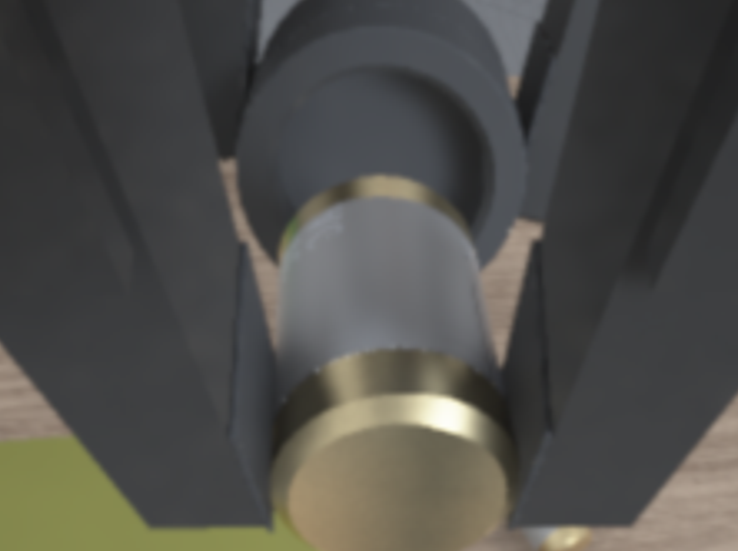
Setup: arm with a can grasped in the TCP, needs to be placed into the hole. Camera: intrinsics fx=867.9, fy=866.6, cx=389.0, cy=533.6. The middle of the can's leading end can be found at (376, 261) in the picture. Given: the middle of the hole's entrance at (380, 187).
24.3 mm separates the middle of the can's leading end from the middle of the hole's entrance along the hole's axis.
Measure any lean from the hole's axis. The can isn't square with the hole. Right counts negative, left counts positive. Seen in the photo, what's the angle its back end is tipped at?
-3.4°

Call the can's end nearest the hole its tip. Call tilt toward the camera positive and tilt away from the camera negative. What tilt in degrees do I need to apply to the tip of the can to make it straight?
-3.1°

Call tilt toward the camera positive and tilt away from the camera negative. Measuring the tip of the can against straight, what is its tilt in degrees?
+3.1°

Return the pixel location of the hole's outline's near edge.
(382, 74)

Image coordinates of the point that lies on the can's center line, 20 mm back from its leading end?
(384, 349)

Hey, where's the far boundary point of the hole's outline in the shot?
(379, 281)

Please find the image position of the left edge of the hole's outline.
(274, 185)

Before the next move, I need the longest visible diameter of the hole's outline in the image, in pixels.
212

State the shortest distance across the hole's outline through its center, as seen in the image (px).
206

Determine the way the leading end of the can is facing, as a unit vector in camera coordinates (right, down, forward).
[-0.06, -0.77, 0.64]

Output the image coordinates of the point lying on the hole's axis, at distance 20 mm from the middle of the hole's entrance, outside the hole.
(380, 249)

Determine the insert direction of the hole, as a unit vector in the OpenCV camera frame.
[0.00, -0.73, 0.68]

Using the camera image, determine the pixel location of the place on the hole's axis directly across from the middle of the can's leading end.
(379, 265)

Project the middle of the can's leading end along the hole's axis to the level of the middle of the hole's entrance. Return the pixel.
(377, 184)
